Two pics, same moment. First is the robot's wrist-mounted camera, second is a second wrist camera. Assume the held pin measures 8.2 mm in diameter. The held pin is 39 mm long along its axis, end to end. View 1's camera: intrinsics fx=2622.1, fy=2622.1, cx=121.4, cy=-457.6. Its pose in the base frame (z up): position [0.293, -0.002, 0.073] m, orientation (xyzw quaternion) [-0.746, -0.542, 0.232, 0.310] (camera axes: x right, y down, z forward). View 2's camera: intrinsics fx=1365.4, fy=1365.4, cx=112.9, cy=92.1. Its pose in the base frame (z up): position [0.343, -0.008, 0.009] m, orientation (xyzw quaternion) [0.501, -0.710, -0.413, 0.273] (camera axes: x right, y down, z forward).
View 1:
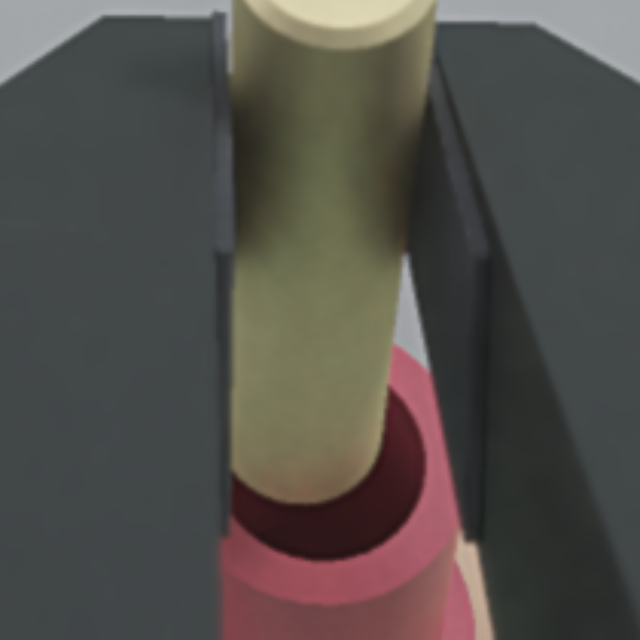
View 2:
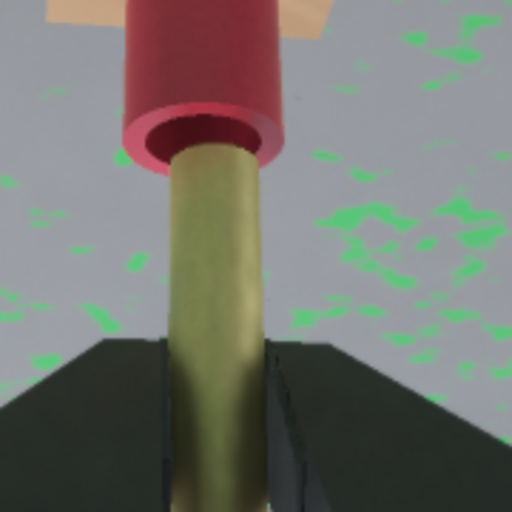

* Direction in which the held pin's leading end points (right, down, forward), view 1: [0.01, 0.71, 0.70]
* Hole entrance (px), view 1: (318, 456)
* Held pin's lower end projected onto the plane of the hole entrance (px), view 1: (297, 443)
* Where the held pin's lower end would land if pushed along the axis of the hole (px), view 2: (214, 146)
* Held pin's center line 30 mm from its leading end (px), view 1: (326, 88)
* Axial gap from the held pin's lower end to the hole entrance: 1.4 mm
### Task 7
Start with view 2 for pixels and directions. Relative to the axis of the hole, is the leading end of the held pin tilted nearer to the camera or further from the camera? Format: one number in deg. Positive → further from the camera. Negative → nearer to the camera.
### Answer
0
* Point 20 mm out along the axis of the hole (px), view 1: (337, 246)
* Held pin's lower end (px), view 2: (214, 160)
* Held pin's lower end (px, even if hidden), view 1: (298, 429)
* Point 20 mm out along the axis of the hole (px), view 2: (204, 350)
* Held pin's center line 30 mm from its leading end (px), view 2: (217, 487)
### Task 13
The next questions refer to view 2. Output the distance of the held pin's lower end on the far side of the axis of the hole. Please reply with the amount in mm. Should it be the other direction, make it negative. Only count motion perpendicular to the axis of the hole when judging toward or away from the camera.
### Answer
0.7
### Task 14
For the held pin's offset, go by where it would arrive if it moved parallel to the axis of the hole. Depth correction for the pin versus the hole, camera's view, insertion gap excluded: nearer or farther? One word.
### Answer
nearer
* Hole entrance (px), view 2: (202, 143)
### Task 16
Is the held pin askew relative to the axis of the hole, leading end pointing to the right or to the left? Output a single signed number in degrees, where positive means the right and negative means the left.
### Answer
0
